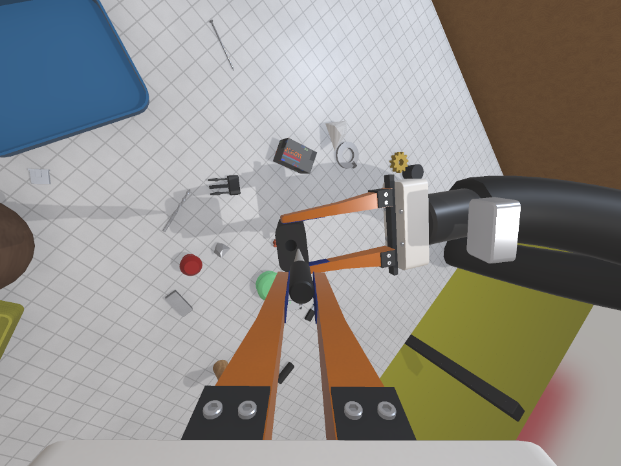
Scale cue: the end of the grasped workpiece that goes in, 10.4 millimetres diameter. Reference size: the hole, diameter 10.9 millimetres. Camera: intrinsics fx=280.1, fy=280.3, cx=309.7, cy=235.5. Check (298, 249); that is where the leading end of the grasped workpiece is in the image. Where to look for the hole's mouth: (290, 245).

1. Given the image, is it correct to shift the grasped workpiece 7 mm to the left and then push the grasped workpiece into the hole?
Yes. It's already straight, so go ahead.
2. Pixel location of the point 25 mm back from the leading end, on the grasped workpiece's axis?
(299, 258)
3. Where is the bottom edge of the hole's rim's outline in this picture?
(290, 251)
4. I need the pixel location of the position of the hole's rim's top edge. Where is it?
(290, 239)
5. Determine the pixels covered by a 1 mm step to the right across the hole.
1.1
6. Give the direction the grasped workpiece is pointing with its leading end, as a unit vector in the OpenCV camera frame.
[-0.06, -0.22, 0.97]
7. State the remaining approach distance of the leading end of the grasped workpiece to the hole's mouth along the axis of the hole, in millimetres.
Hard to tell when looking along the axis: roughly 7 to 33 mm. A side view would settle it.
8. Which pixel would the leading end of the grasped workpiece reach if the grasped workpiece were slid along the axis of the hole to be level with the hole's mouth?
(298, 245)
